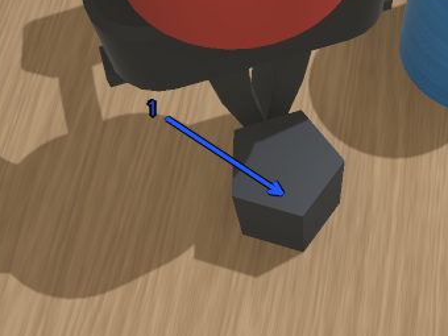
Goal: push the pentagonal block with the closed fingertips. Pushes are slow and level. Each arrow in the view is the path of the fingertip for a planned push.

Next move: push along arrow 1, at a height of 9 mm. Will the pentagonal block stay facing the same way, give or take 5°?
Yes.
